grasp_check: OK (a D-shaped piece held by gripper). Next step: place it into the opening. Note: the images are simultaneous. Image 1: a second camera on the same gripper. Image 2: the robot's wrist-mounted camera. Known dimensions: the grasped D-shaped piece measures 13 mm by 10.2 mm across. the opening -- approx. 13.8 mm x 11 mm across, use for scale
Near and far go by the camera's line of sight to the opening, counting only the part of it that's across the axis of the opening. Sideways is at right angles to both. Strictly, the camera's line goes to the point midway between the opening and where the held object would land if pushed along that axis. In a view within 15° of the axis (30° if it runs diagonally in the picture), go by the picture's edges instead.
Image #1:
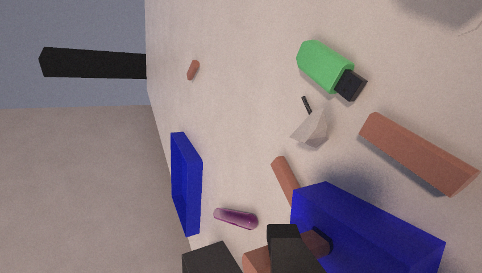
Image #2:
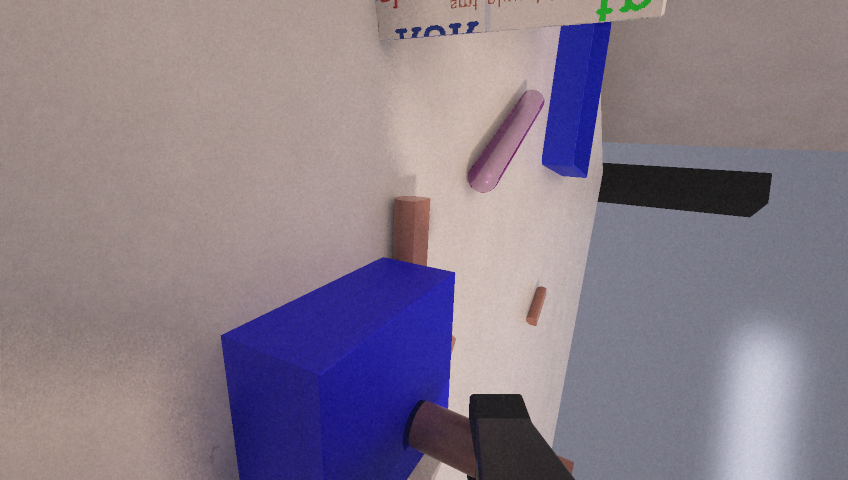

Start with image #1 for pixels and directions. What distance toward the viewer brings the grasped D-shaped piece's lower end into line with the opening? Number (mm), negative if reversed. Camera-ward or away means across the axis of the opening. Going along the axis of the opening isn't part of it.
+0.9

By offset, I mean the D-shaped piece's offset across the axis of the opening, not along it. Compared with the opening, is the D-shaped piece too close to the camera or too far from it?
Too far

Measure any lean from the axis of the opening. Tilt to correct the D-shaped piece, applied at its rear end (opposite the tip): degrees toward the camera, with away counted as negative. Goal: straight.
-2°

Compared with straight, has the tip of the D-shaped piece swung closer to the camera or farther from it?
farther
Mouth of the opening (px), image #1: (321, 239)
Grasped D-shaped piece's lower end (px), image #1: (319, 242)
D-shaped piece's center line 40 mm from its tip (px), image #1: (250, 269)
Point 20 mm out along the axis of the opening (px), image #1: (290, 252)
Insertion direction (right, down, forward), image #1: [0.88, -0.09, 0.46]
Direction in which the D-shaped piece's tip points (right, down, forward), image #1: [0.88, -0.06, 0.47]
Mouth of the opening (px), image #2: (415, 425)
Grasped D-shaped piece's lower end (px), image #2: (420, 423)
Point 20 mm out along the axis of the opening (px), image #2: (481, 452)
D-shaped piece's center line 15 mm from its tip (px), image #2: (469, 446)
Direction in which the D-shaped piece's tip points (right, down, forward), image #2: [-0.88, -0.19, 0.44]
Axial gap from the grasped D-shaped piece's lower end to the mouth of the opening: 1.5 mm
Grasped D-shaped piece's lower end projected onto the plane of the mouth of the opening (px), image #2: (415, 421)
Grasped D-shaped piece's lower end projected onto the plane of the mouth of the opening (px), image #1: (321, 241)

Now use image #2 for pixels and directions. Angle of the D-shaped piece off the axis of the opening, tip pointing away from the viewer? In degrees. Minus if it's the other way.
-2
